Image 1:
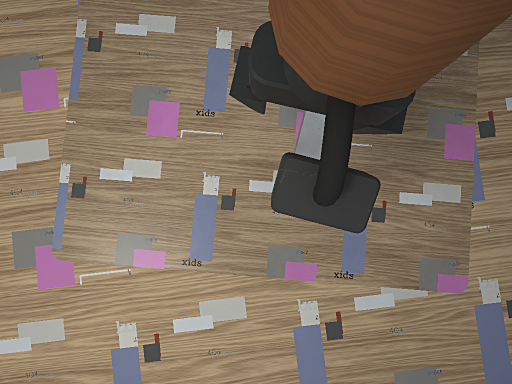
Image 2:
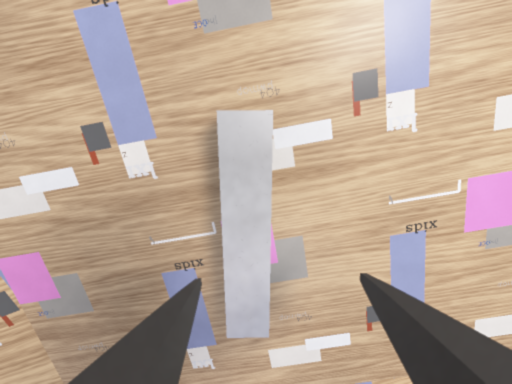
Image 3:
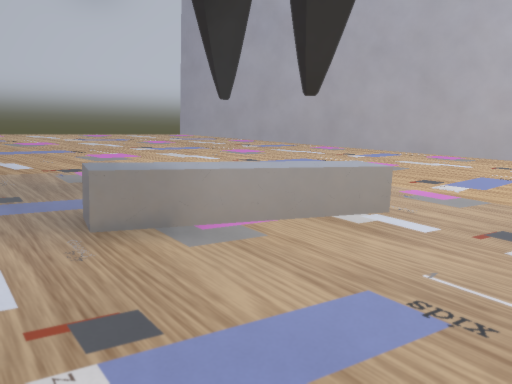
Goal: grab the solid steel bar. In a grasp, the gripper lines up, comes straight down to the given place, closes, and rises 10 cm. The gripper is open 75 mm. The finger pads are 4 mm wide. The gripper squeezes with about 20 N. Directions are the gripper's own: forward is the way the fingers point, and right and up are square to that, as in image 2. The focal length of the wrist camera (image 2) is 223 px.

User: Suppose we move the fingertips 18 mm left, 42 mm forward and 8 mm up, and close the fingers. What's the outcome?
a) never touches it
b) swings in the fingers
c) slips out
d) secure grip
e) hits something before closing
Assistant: d

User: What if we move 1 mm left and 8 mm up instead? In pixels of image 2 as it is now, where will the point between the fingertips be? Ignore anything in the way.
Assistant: (277, 264)
